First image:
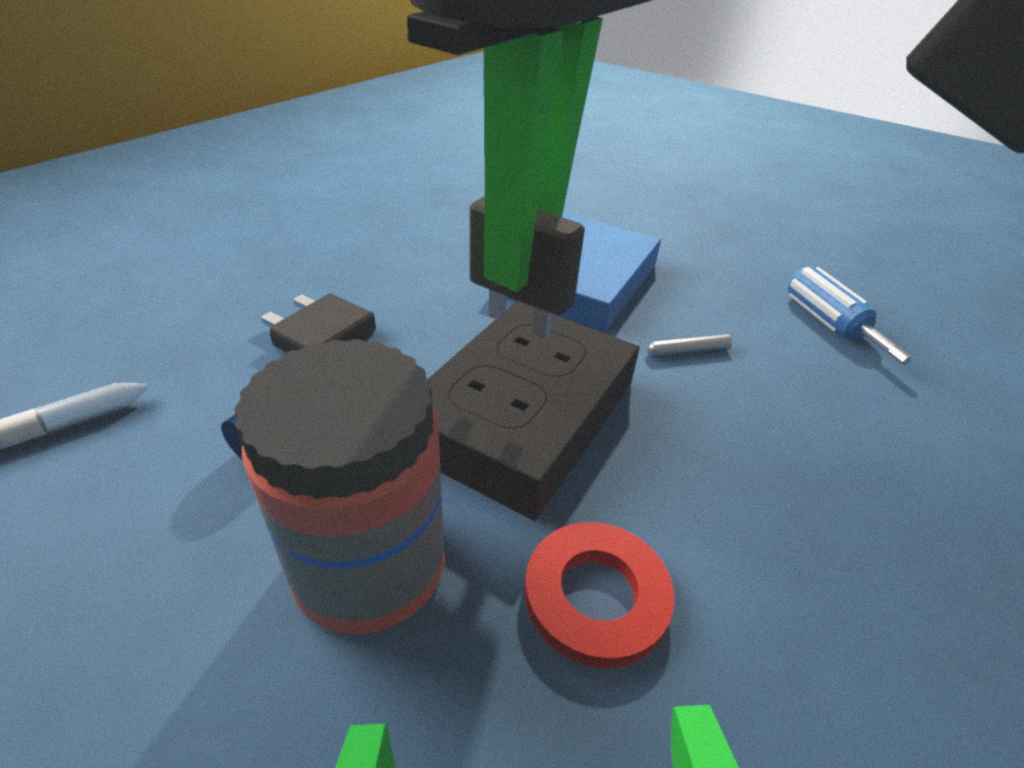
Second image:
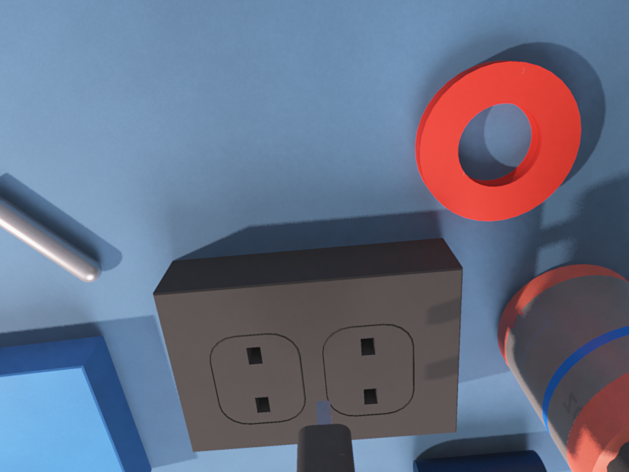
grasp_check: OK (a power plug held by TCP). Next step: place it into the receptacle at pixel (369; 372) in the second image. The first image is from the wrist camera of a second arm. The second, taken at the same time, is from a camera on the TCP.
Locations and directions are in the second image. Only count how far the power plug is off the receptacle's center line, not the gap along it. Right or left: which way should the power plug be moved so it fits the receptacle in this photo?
right
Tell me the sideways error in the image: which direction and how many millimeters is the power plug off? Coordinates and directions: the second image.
Left, 17 mm
